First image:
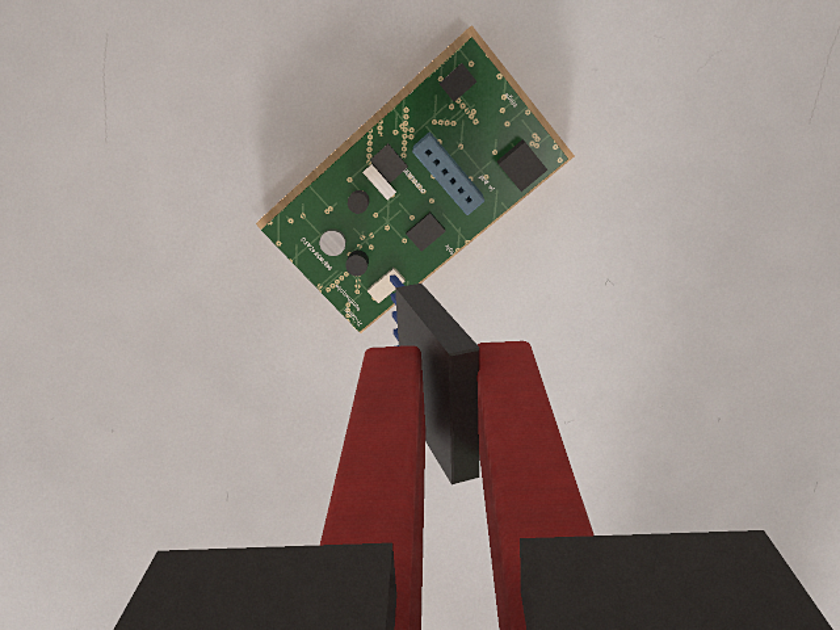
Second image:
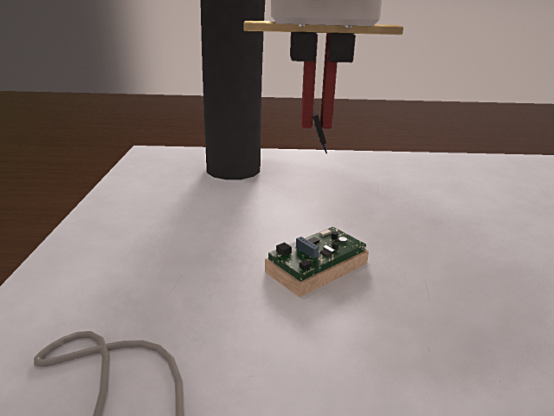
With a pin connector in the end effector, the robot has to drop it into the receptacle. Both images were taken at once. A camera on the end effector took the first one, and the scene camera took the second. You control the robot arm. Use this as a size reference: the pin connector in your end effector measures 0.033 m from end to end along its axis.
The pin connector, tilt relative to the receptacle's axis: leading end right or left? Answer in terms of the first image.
left

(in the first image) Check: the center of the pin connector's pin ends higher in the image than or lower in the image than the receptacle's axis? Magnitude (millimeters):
lower, 13 mm

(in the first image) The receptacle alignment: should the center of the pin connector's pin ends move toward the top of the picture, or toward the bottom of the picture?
up

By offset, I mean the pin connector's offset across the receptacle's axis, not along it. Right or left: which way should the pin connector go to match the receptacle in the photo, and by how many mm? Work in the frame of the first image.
Right, 11 mm

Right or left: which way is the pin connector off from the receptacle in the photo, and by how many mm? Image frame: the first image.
Left, 11 mm

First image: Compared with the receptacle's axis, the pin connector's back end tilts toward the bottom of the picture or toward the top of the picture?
down

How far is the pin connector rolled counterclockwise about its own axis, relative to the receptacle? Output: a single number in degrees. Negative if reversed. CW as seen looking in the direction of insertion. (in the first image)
-38

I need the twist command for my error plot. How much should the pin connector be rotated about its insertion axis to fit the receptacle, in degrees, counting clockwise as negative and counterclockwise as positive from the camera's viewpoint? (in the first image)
38°

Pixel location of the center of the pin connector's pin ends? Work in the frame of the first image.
(395, 322)

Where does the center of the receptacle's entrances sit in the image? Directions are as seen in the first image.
(448, 176)

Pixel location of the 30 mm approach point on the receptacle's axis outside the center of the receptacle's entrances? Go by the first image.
(451, 196)

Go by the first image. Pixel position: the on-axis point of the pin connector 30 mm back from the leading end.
(456, 407)

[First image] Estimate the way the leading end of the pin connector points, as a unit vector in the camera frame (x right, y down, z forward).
[-0.33, -0.40, 0.86]

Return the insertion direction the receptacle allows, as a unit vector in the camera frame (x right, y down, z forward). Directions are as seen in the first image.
[0.01, -0.34, 0.94]

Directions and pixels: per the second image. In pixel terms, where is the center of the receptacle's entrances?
(307, 242)

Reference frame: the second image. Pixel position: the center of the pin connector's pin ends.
(325, 151)

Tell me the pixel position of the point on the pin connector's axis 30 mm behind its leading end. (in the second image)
(315, 117)

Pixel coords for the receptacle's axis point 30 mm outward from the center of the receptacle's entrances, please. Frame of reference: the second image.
(309, 212)

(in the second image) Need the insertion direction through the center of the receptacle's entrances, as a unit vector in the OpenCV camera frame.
[-0.02, 0.90, 0.44]

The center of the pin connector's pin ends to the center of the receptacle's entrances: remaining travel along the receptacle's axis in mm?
82 mm

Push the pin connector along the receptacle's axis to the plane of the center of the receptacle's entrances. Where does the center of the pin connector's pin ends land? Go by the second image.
(319, 235)

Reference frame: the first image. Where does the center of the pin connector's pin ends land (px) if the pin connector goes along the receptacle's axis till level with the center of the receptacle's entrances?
(408, 221)

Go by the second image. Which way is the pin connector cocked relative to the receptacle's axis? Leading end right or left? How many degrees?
right, 20 degrees

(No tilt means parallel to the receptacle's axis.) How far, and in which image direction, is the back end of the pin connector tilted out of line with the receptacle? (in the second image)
20° to the left

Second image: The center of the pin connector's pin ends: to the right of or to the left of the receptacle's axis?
right

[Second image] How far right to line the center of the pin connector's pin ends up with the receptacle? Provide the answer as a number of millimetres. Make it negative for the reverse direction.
-11
